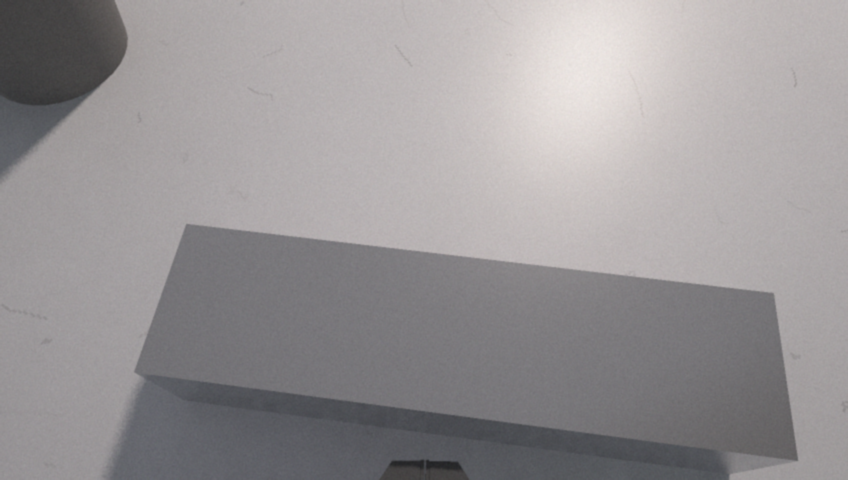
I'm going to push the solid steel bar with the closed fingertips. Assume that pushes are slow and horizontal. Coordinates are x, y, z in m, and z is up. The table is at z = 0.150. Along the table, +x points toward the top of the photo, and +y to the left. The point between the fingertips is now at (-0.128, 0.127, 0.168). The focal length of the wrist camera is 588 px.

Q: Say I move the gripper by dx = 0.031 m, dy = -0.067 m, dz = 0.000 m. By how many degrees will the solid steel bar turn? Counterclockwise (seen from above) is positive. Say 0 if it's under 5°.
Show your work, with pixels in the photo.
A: The push goes from (424, 467) to (698, 333).
In the photo, it goes mostly right.
The center of mass is at (460, 350).
The push's line passes below the center of mass.
Pushing right, below the center of mass, turns it counterclockwise.
Answer: 18
